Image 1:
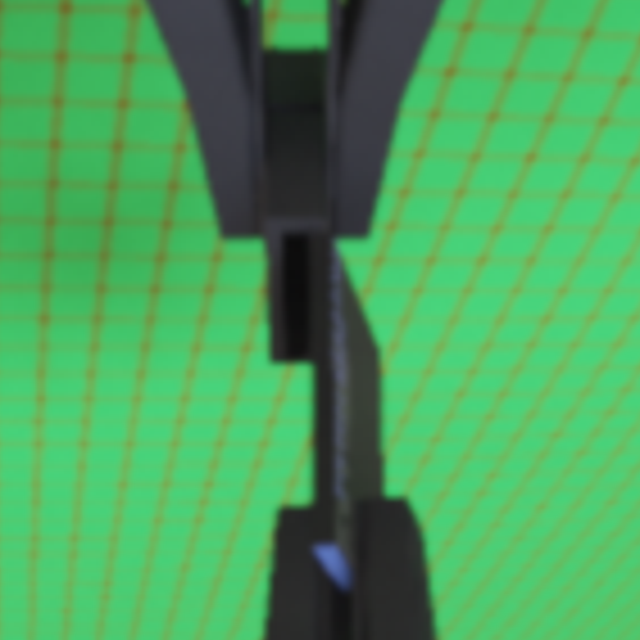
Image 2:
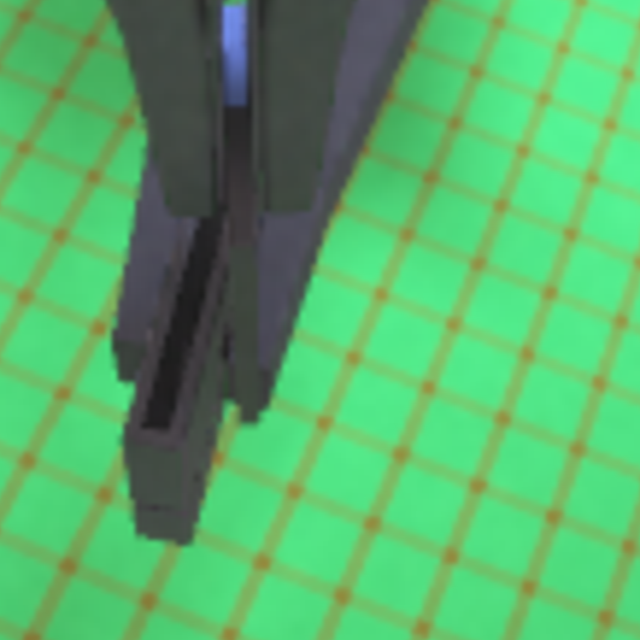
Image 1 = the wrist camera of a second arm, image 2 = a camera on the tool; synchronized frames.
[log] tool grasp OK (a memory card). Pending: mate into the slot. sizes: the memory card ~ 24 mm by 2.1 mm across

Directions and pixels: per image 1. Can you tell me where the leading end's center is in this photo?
[349, 296]

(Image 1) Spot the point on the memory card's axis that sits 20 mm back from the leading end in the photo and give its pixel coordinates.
[351, 473]

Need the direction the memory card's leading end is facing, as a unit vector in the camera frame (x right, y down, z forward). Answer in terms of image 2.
[0.02, 0.55, 0.83]

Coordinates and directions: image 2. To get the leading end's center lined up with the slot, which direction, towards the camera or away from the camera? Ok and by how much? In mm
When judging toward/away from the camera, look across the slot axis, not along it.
towards, 0.1 mm

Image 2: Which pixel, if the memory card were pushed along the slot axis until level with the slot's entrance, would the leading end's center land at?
[245, 314]

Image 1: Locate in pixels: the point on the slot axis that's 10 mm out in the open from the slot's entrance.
[295, 384]

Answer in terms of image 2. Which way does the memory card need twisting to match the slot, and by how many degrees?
Clockwise, 14°

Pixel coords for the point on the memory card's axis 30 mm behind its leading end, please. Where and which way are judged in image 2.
[238, 132]

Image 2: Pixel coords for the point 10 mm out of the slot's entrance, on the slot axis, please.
[181, 262]

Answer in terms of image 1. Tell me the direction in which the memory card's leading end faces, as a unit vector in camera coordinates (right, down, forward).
[0.01, -0.81, 0.59]

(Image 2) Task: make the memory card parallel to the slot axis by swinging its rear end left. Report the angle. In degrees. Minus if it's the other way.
-1

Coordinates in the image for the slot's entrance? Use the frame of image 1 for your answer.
[295, 300]

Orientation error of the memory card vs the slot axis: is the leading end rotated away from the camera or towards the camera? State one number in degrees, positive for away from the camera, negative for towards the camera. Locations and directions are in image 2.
+1

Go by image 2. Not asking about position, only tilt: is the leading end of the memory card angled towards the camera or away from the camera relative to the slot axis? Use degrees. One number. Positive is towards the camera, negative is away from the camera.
-1

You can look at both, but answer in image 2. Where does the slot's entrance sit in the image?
[185, 317]

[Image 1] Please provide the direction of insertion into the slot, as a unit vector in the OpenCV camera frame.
[0.00, -0.80, 0.61]

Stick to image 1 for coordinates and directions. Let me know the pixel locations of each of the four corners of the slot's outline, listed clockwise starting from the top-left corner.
[280, 232], [309, 232], [307, 360], [282, 360]

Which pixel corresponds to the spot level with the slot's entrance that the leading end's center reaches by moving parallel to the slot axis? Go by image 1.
[349, 292]

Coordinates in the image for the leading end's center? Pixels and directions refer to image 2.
[245, 312]
